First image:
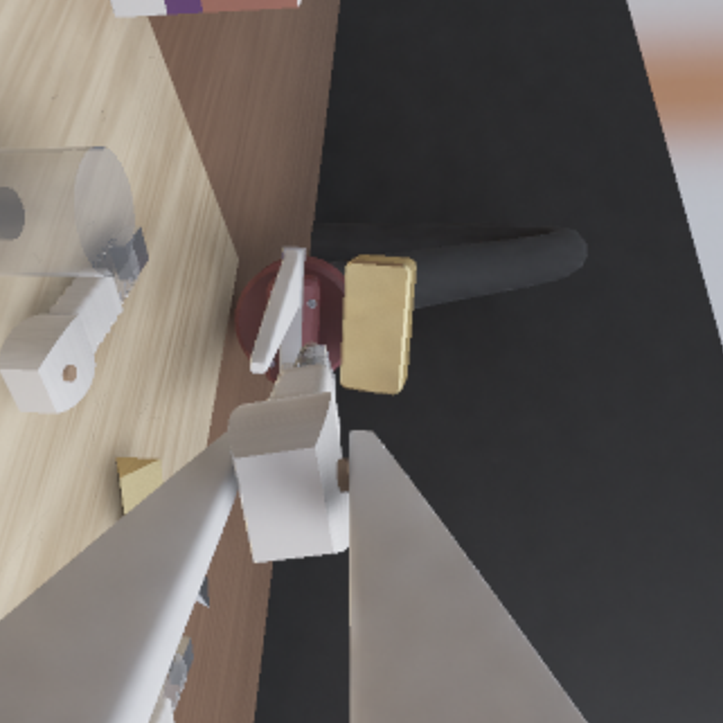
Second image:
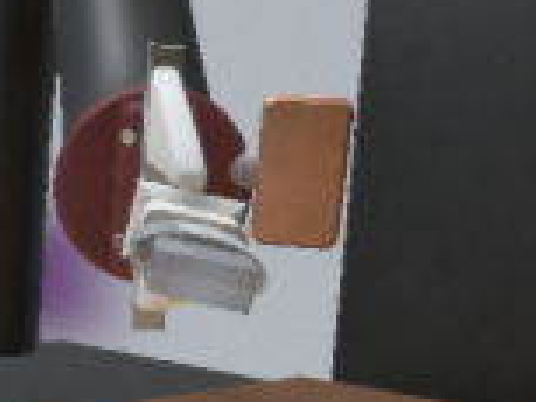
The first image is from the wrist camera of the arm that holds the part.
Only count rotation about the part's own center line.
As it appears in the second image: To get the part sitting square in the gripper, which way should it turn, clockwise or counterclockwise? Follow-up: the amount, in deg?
10° counterclockwise
